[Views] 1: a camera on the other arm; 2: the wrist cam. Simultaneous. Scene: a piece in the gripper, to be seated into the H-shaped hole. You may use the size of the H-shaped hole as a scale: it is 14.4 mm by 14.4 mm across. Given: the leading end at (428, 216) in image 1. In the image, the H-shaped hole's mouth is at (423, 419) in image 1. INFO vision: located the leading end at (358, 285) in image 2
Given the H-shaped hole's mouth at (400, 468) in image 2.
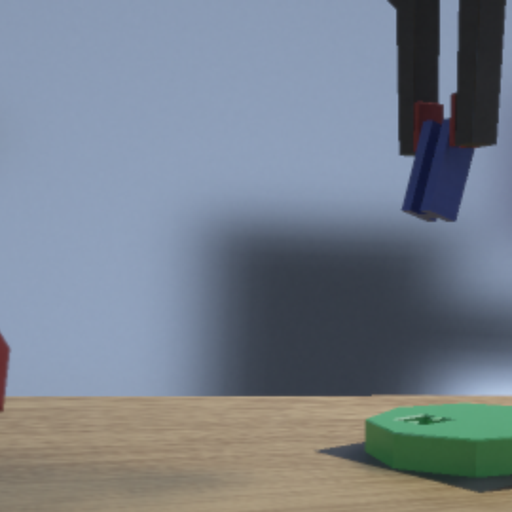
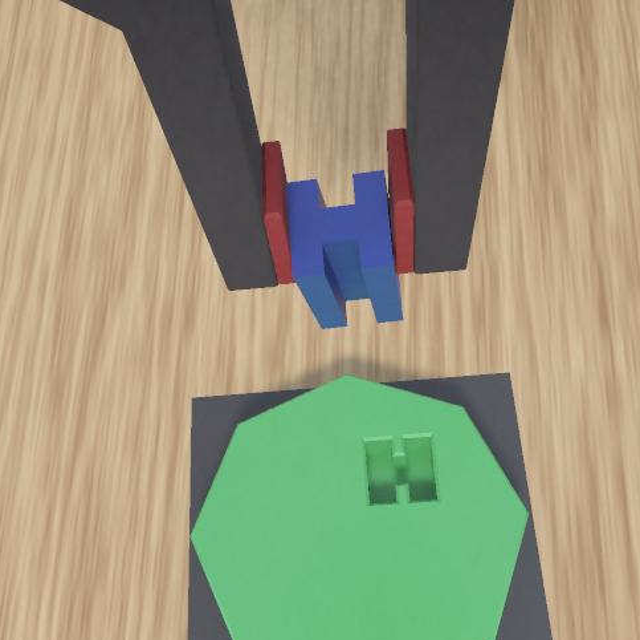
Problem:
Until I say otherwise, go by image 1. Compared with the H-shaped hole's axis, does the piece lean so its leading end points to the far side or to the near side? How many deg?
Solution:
9 degrees to the near side
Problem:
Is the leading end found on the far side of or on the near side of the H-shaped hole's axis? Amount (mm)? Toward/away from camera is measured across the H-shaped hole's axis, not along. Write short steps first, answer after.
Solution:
Image 1: leading end at (428, 216), H-shaped hole at (423, 419)
Image 2: leading end at (358, 285), H-shaped hole at (400, 468)
Let g be the gap along the axis, d the offset away from image 1's camera, and s the offset to the right in image 1
s ≈ 0.4 mm
In image 1 it looks 65.3 mm out along the axis: 0.98 g + 0.17 d = 65.3
In image 2 it looks -5.8 mm across the axis (right is positive): 0.75 d - 0.67 s = -5.8
Solving: g = 67.9 mm, d = -7.4 mm
Answer: 7.4 mm to the near side
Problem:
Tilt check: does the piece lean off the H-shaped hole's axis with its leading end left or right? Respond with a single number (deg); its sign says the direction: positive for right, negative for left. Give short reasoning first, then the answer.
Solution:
Leading end at (428, 216)
20 mm back along its center line: (444, 153)
If it were straight, that would be at (429, 150)
The difference has a component of 15.1 px right
At about 3.23 px/mm, that's 15.1 / 3.23 = 4.7 mm
Its tail end leans asin(4.7 / 20) = 14° that way, so its leading end points left
Answer: -14
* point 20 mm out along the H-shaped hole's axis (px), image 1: (424, 361)
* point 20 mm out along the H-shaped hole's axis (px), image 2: (399, 432)
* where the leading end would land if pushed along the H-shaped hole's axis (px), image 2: (373, 448)
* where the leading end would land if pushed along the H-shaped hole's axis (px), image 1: (425, 423)
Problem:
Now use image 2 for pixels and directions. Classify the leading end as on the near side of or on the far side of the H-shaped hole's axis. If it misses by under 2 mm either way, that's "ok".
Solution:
far side
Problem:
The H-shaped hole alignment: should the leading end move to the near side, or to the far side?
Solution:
near side
